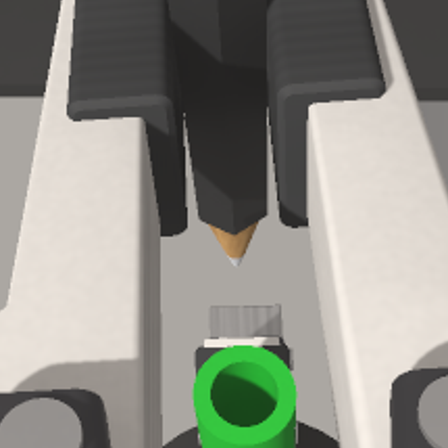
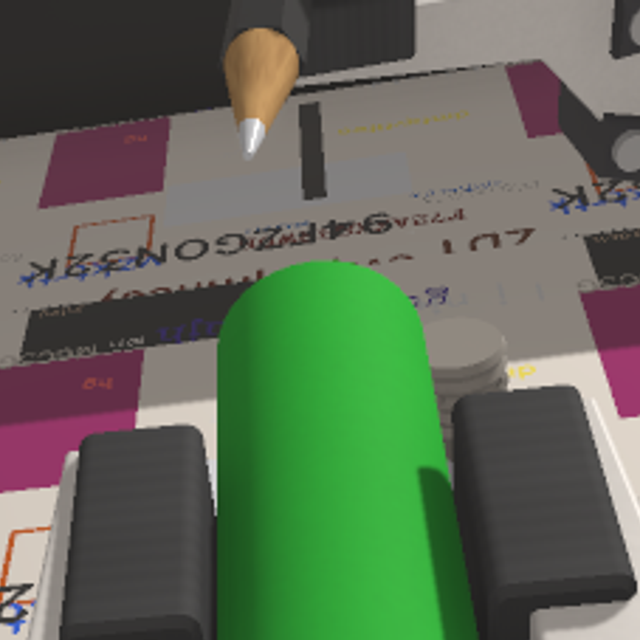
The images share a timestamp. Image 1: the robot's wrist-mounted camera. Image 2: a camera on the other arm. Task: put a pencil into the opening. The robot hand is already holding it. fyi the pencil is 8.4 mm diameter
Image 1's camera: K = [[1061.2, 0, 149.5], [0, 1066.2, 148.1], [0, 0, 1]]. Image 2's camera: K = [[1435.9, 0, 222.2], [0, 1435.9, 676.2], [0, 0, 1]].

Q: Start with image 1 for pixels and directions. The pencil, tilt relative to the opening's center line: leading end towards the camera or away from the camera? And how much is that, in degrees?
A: Away, 5°

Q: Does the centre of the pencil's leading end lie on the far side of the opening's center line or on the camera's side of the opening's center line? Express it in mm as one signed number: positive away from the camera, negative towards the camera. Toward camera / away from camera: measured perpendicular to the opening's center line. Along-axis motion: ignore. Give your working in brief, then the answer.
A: Image 1: leading end at [236, 263], opening at [244, 393]
Image 2: leading end at [248, 155], opening at [320, 353]
Let g be the gap along the axis, d the offset away from image 1's camera, and s the offset to the right in image 1
s ≈ 0.3 mm
In image 1 it looks 15.4 mm out along the axis: 0.35 g + 0.94 d = 15.4
In image 2 it looks 17.4 mm out along the axis: 0.56 g + 0.03 d - 0.83 s = 17.4
Solving: g = 31.3 mm, d = 4.7 mm
Final answer: 4.7
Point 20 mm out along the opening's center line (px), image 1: [240, 338]
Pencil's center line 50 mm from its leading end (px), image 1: [219, 27]
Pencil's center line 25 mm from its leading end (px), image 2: [266, 35]
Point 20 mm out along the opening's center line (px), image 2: [308, 214]
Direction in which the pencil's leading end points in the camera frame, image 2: [-0.08, 0.72, -0.68]
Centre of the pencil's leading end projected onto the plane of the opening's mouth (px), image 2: [254, 362]
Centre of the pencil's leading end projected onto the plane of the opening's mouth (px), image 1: [243, 362]
